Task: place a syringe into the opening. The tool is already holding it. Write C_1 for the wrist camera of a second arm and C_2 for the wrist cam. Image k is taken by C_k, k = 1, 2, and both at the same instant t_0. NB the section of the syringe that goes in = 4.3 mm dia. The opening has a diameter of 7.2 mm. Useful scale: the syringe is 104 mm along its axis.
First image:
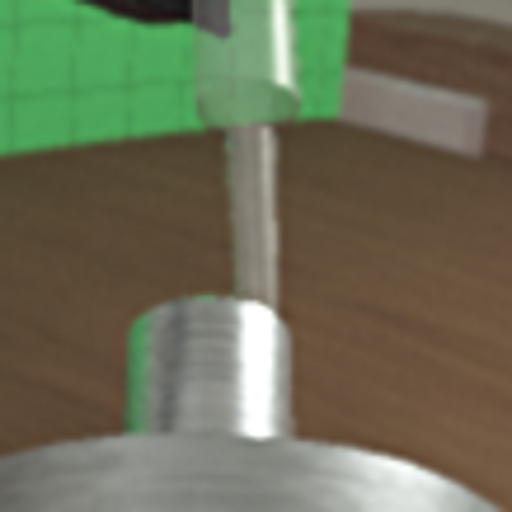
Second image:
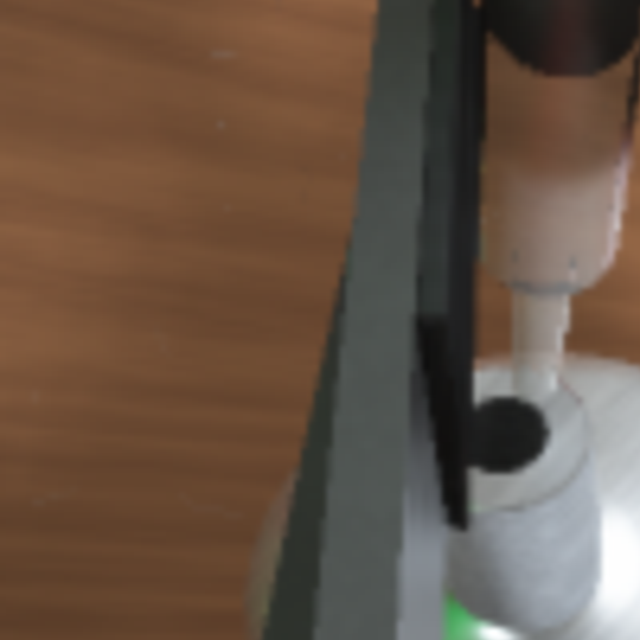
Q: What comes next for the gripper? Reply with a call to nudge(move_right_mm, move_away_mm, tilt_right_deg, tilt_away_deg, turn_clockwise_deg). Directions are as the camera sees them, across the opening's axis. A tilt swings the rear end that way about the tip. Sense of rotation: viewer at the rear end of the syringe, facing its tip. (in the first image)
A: nudge(-4.1, 0.0, 2, 11, 0)
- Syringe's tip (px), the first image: (257, 321)
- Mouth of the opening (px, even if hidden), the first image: (209, 341)
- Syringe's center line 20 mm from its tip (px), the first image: (249, 121)
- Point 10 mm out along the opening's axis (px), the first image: (211, 247)
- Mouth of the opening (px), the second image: (501, 434)
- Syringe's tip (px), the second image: (532, 383)
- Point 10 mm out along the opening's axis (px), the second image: (488, 357)
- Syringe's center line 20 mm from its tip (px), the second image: (544, 247)
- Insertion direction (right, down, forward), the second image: [0.07, 0.74, 0.67]
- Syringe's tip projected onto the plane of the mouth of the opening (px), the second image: (535, 399)
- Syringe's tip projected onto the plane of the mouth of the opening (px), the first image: (258, 341)
